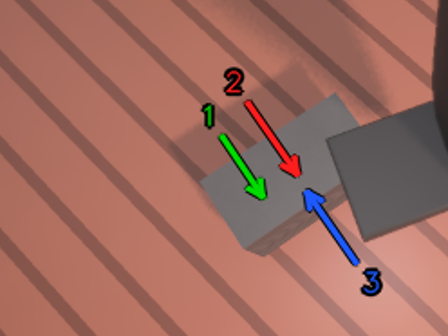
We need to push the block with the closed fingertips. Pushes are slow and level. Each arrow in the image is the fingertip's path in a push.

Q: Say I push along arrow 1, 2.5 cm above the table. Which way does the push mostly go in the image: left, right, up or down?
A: down

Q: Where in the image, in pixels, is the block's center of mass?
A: (298, 177)

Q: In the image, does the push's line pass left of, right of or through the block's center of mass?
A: Left of it

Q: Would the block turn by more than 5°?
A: Yes
